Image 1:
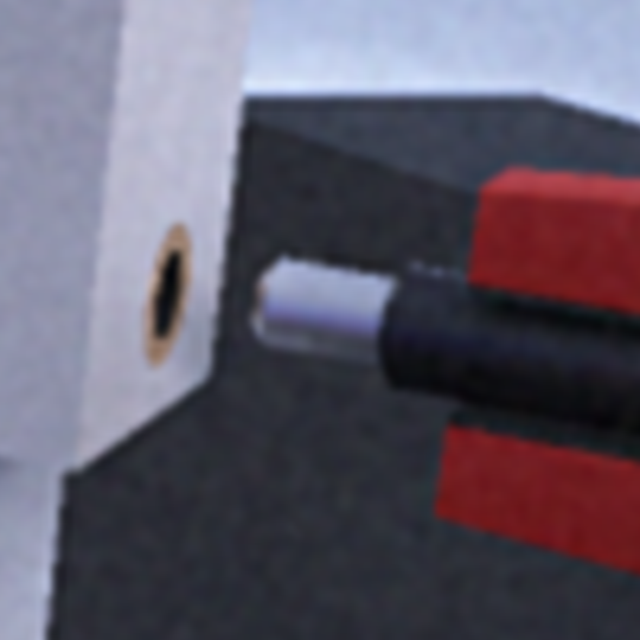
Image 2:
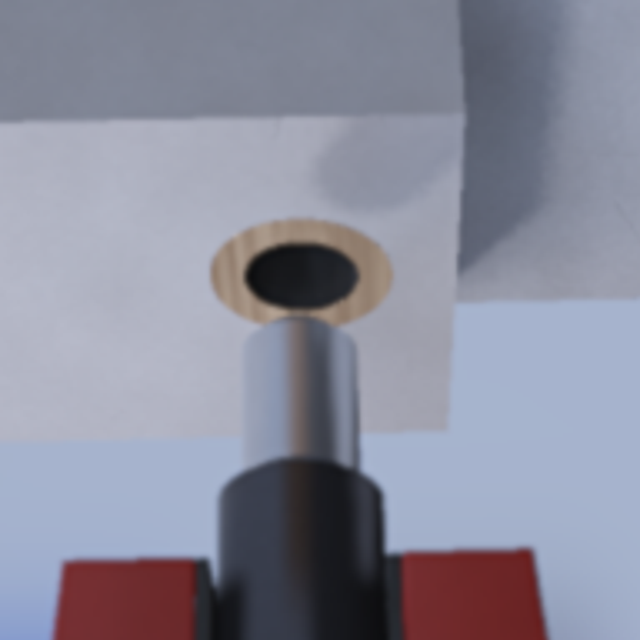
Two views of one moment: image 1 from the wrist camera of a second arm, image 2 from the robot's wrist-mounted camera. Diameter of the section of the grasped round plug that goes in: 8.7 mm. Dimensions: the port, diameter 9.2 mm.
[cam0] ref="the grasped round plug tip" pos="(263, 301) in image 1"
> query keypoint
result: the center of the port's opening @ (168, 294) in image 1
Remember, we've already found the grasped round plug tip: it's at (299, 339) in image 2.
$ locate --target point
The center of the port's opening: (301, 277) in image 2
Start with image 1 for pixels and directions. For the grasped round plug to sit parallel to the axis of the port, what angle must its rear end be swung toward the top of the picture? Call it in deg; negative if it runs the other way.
0

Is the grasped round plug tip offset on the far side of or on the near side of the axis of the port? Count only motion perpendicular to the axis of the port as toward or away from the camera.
far side

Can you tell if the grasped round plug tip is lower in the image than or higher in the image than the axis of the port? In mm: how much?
1.0 mm higher
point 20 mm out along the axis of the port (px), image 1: (366, 331)
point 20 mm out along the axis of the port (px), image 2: (304, 499)
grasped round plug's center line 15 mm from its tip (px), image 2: (301, 514)
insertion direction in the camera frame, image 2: [-0.04, -0.92, 0.39]
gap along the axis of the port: 8.5 mm
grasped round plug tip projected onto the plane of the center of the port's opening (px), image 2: (298, 245)
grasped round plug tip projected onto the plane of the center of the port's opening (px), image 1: (180, 286)
